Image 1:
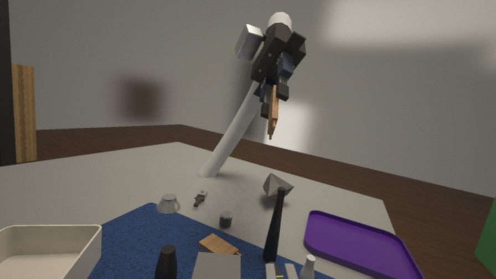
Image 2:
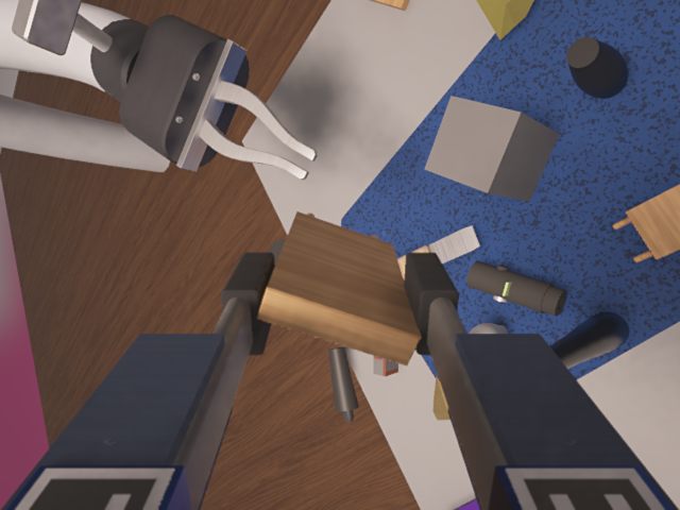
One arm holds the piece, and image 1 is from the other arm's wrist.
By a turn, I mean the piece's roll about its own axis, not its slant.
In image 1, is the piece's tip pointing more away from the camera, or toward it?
toward

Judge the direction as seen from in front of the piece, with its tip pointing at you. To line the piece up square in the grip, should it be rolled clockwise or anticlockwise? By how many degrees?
clockwise, 20 deg

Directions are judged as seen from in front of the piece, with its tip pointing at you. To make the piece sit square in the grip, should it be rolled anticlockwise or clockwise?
clockwise

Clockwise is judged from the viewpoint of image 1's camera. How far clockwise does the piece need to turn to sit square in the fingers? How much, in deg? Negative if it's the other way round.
20
